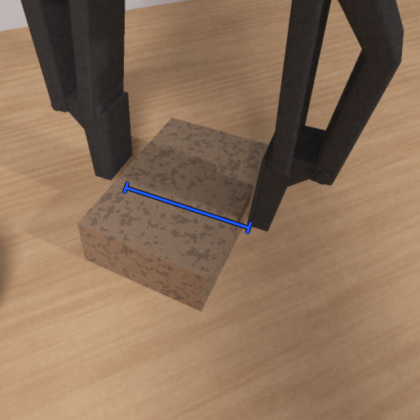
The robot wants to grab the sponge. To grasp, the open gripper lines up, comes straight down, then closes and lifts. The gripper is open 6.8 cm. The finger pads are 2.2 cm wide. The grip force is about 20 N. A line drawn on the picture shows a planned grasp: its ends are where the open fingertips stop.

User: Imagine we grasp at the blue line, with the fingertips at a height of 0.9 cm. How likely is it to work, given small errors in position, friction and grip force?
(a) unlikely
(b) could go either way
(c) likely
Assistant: c
